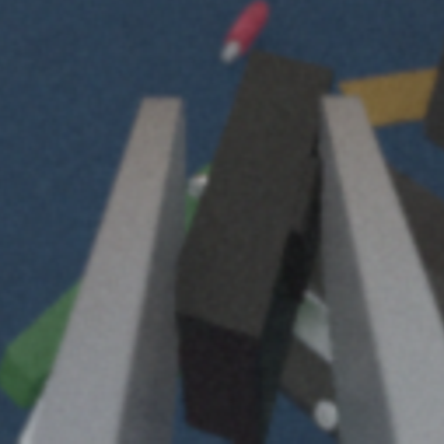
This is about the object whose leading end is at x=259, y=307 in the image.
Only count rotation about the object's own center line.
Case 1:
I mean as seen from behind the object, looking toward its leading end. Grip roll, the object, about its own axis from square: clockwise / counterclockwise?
Clockwise
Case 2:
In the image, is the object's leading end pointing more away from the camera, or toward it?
Away
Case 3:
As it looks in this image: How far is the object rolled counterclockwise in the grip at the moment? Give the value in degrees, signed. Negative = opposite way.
-18
